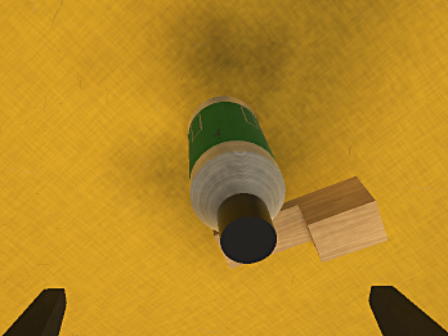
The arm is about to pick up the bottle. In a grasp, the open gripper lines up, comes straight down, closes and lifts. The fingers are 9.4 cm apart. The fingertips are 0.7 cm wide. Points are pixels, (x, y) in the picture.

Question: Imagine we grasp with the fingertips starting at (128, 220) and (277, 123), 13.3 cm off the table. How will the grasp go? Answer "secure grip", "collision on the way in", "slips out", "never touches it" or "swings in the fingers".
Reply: never touches it
